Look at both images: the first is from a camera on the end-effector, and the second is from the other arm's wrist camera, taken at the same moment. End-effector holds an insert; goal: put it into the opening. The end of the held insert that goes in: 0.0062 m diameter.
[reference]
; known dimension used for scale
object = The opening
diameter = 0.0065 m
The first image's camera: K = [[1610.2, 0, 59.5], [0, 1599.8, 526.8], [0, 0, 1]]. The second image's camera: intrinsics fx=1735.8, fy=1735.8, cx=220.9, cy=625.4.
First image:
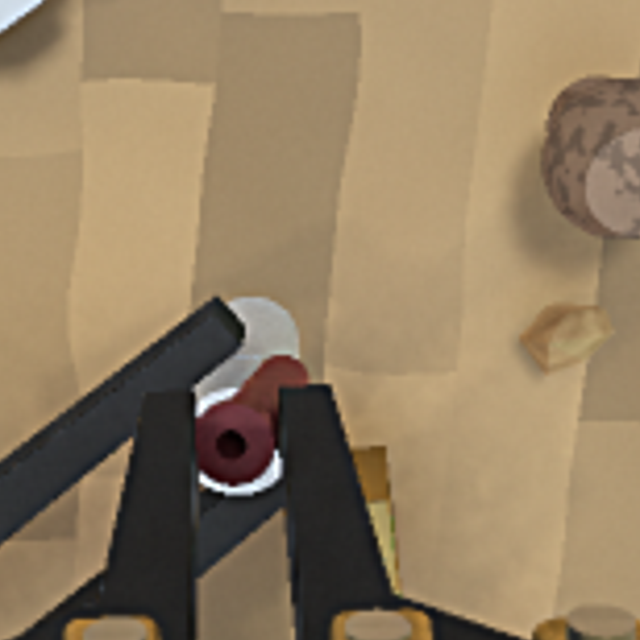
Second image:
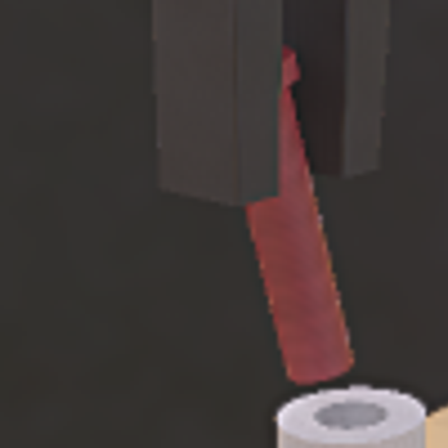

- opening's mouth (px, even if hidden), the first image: (237, 442)
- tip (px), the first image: (282, 381)
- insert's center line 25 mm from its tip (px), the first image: (238, 436)
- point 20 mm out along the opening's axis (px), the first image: (227, 511)
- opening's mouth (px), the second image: (350, 415)
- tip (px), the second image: (320, 368)
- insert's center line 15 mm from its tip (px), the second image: (282, 213)
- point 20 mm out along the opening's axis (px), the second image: (342, 188)
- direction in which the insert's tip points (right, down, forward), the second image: [0.25, 0.84, 0.48]
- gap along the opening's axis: 1.2 mm
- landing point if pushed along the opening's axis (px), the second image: (321, 380)
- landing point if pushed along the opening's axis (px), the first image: (282, 378)
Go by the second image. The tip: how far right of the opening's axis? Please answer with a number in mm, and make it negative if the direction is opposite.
-2.5
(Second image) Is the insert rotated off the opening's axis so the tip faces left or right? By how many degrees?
right, 10 deg
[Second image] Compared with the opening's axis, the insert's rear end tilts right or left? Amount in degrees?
left, 10 deg
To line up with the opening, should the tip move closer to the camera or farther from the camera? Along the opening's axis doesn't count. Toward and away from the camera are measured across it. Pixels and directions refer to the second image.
closer
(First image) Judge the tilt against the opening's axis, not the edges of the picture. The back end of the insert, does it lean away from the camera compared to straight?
No
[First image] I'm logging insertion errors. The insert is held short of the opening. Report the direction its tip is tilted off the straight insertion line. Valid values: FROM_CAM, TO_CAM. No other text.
FROM_CAM
